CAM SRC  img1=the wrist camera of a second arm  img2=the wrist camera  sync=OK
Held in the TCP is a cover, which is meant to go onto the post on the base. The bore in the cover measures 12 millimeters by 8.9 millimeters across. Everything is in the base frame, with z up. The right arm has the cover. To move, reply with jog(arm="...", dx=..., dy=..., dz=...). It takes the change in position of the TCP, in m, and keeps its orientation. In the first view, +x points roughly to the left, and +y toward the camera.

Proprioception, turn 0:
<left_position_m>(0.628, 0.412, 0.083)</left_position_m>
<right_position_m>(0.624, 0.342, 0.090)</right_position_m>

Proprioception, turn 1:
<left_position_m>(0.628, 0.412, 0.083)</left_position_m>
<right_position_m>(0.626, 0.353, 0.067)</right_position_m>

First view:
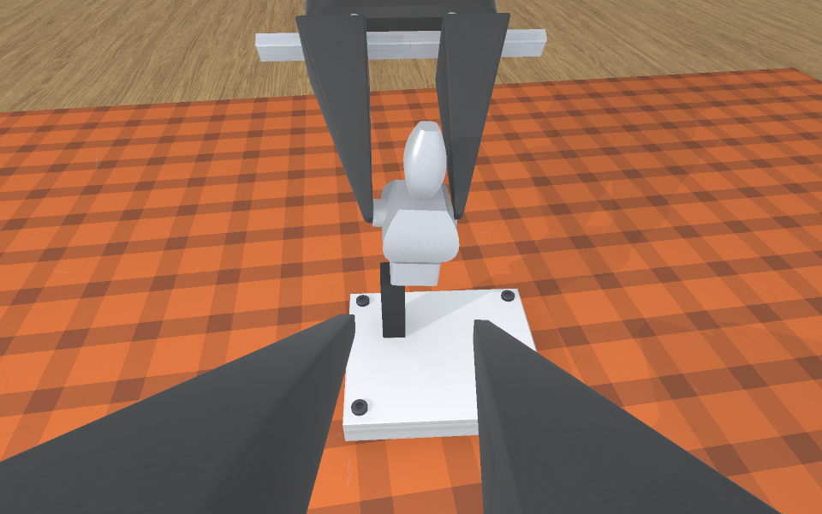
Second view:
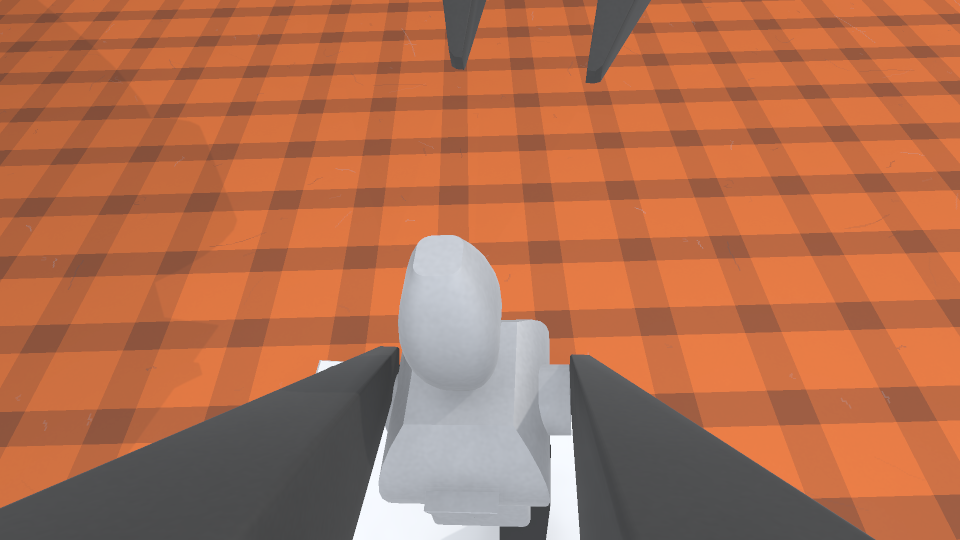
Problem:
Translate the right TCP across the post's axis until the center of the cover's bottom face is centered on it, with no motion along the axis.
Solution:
jog(arm="right", dx=0.007, dy=0.001, dz=0.000)
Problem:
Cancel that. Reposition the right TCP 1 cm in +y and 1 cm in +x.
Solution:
jog(arm="right", dx=0.010, dy=0.010, dz=0.000)
